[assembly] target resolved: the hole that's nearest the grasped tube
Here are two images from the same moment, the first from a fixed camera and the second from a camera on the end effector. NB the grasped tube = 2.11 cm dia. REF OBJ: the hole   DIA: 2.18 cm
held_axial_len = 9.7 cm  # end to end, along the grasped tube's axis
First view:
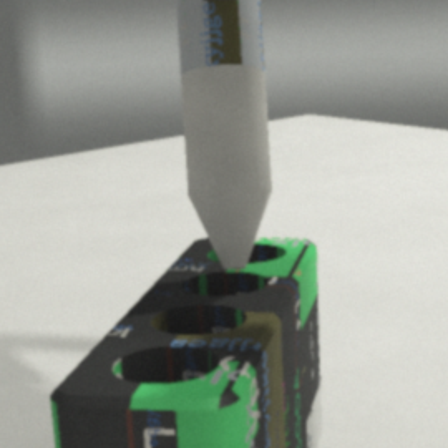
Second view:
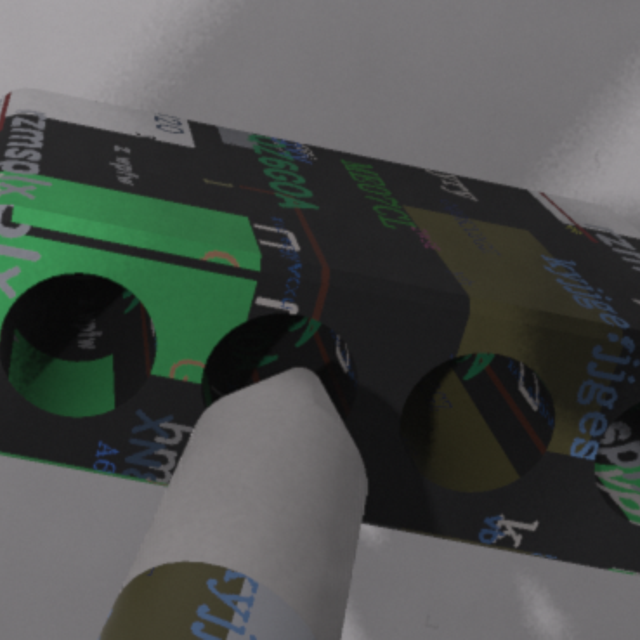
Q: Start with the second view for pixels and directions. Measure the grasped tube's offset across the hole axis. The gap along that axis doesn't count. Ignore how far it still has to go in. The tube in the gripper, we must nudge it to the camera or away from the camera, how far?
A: Away from the camera, 1.6 mm.
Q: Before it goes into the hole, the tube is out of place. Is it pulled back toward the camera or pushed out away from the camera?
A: Pulled back
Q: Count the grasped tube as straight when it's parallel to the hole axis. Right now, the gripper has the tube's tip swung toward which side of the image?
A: Right
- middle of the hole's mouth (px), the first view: (225, 283)
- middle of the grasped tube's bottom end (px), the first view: (234, 268)
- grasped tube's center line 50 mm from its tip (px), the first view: (222, 70)
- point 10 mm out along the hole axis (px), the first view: (223, 244)
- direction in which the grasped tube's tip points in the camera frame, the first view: [0.06, 1.00, -0.07]
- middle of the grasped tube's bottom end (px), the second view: (302, 385)
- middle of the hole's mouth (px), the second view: (279, 385)
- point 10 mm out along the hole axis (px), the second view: (292, 427)
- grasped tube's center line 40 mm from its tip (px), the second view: (236, 596)
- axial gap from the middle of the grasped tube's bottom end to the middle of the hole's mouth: 4.2 mm
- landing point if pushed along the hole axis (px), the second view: (296, 368)
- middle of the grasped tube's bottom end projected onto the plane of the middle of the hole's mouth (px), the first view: (235, 285)
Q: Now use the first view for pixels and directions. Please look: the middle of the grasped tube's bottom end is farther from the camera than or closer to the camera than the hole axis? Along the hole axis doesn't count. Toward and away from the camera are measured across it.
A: closer
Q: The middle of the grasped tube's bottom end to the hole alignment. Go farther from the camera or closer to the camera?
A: farther
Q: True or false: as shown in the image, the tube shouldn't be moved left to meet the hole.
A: False
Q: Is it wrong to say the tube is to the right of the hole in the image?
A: No
